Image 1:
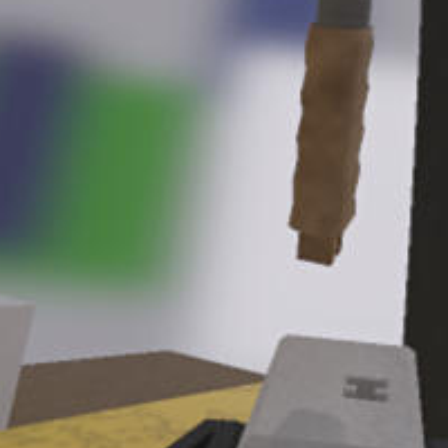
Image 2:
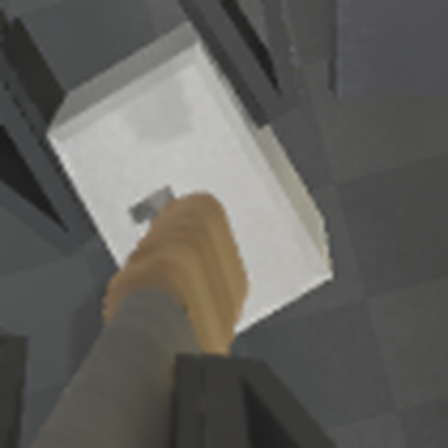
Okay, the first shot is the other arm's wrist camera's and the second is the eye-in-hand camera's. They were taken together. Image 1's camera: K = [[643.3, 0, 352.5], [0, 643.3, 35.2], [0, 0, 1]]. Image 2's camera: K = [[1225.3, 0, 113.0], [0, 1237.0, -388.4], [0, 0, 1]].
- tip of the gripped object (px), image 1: [319, 255]
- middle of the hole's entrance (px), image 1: [365, 388]
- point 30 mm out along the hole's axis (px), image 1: [385, 136]
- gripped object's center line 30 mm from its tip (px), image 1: [344, 7]
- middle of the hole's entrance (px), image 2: [159, 219]
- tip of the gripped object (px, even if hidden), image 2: [209, 240]
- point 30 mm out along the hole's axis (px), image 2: [134, 361]
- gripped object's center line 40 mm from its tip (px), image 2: [121, 416]
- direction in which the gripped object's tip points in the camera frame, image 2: [0.21, 0.22, 0.95]
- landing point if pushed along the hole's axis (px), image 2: [213, 183]
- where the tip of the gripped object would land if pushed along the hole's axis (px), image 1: [308, 383]
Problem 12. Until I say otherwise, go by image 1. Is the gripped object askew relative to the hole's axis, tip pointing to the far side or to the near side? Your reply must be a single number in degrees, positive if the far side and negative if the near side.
+9
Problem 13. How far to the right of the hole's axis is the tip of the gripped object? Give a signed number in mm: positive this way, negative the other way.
-6.8
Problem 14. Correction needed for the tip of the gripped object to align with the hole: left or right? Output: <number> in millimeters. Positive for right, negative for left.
+6.8
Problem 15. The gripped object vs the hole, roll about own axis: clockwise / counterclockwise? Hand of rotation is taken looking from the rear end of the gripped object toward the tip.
clockwise
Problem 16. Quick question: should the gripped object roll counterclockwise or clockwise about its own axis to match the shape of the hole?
counterclockwise
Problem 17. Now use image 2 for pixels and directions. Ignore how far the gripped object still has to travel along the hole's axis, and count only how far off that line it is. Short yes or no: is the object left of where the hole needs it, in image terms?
No
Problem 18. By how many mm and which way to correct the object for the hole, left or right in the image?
5.0 mm left
